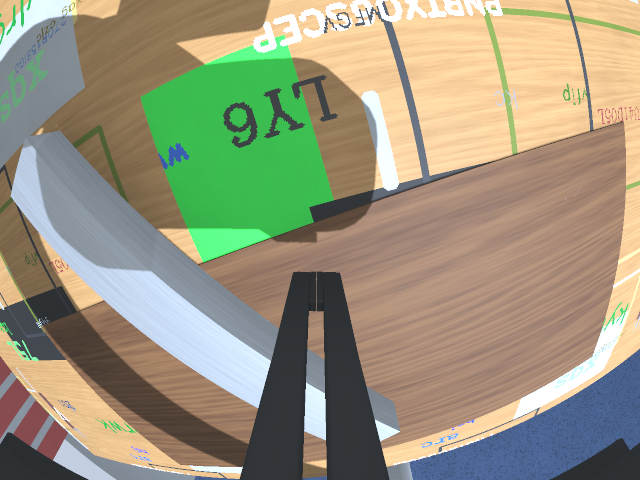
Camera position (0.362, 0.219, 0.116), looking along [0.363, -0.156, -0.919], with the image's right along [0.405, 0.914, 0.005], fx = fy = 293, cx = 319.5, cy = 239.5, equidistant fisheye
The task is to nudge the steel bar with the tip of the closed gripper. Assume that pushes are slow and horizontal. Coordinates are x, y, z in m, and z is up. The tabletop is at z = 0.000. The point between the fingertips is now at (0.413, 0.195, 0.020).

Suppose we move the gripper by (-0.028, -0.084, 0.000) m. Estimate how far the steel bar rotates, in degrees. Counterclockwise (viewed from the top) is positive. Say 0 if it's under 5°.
13

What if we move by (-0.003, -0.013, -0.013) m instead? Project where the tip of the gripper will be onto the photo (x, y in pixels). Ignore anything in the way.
(286, 264)

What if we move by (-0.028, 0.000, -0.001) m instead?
(283, 209)
